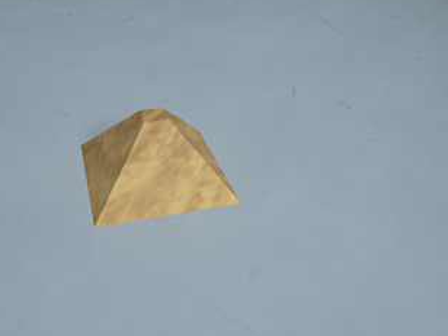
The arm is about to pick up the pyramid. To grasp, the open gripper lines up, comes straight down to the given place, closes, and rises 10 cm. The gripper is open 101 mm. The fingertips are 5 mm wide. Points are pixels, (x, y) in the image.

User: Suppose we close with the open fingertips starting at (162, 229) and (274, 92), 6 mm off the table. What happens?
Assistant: It slips out of the fingers as they lift.
